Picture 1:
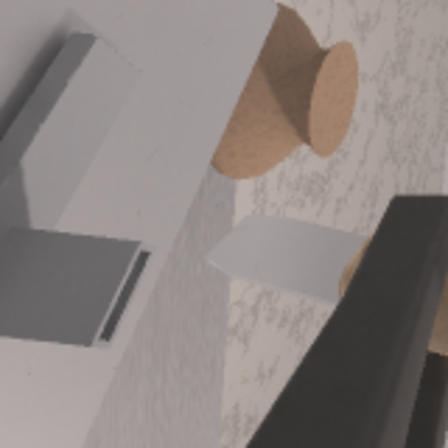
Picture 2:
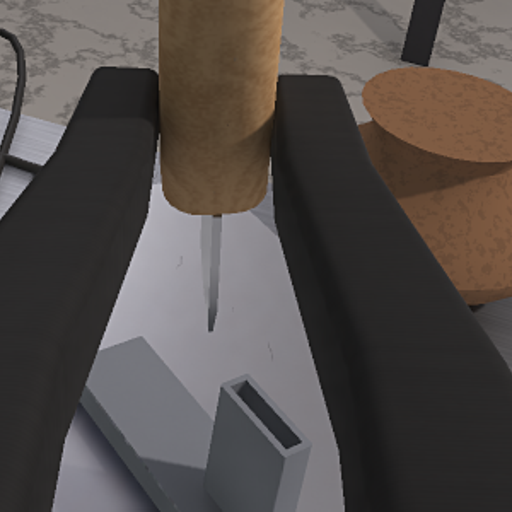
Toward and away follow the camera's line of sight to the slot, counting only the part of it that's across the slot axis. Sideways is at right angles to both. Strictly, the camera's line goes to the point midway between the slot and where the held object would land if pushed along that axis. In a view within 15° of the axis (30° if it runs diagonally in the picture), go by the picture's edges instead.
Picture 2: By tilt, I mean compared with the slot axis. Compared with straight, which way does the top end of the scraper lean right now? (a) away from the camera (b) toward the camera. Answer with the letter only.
b

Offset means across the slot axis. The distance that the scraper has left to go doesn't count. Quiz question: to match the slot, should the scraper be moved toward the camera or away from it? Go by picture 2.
Toward it

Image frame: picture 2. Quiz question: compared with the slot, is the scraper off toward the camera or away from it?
Away from it

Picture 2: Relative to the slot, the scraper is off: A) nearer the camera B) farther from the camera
B

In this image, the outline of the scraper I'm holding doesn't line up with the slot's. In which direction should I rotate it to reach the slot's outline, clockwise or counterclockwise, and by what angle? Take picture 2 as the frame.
Counterclockwise, 28°.

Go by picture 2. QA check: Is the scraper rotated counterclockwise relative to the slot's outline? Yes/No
No

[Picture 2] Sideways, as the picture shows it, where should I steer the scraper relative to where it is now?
Further right

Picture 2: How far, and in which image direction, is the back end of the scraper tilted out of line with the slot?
4° to the left

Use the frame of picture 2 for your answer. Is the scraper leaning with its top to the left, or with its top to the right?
Top to the left

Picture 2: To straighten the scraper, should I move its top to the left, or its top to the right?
Top to the right

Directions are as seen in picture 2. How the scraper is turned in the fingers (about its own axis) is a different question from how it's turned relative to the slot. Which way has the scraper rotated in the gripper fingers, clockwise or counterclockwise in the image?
Counterclockwise
